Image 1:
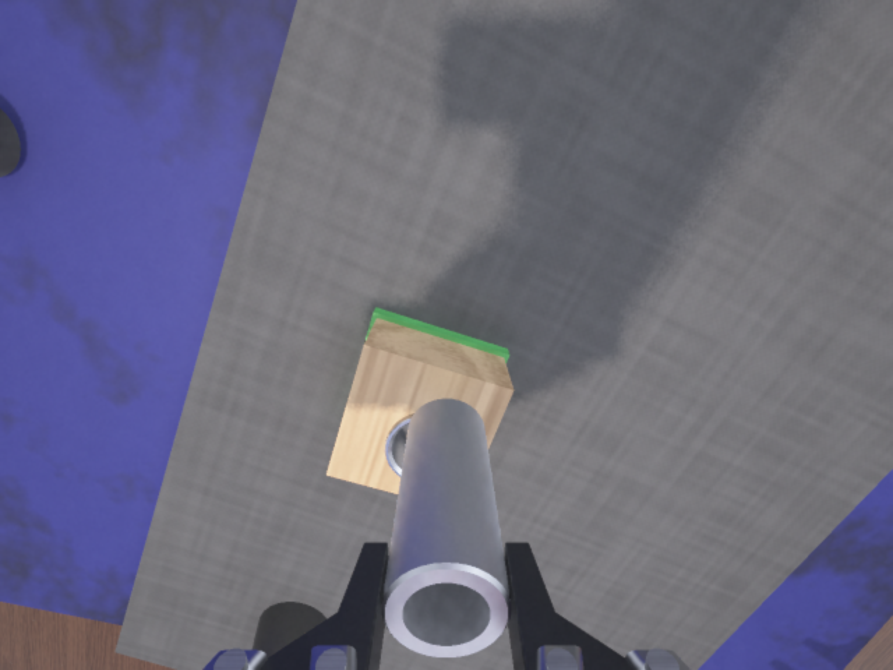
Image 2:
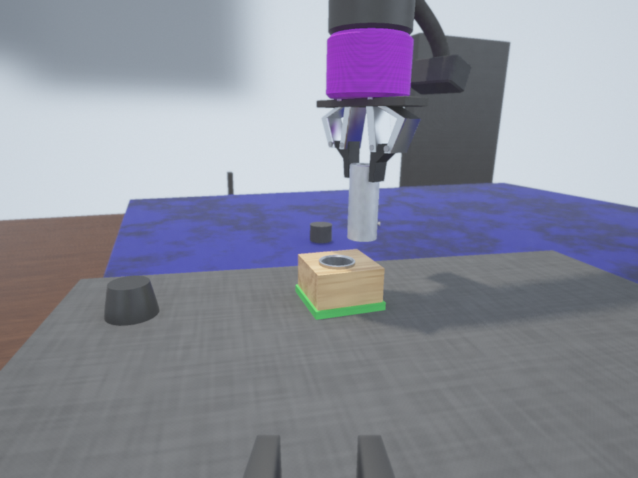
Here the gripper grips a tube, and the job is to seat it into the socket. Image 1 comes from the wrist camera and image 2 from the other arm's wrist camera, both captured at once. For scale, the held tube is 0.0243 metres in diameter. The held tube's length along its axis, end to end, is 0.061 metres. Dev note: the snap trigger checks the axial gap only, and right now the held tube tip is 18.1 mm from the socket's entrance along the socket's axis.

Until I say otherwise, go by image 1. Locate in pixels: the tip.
(446, 432)
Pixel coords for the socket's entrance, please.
(425, 452)
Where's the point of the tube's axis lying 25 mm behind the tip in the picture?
(446, 485)
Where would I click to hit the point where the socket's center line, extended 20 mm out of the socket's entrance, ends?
(423, 488)
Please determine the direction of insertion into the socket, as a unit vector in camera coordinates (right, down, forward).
[0.00, -0.35, 0.94]
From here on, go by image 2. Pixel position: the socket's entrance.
(336, 260)
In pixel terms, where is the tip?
(361, 237)
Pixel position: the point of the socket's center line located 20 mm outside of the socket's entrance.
(337, 237)
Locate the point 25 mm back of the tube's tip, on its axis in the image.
(363, 208)
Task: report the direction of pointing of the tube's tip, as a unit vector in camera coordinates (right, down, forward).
[-0.02, 0.96, 0.27]
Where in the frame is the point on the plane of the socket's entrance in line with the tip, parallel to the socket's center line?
(360, 258)
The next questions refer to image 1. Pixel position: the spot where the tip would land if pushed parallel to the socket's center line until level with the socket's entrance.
(446, 404)
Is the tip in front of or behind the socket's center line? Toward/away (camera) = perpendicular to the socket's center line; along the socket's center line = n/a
in front
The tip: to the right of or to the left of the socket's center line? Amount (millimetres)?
7 mm right
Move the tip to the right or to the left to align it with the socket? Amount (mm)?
7 mm left
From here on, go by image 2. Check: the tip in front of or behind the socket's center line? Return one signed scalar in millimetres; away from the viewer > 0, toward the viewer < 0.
8
